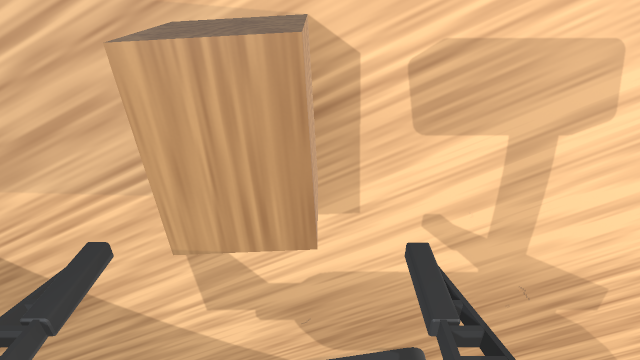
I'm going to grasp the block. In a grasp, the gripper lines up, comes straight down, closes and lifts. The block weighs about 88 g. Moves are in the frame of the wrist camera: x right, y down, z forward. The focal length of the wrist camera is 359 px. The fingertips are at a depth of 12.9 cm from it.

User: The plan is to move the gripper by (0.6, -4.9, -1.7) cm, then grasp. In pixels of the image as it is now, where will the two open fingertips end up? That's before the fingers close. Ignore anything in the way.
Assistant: (101, 103) and (437, 104)

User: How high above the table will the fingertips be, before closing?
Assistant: 2.8 cm

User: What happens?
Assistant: It's held firmly, and lifts cleanly.
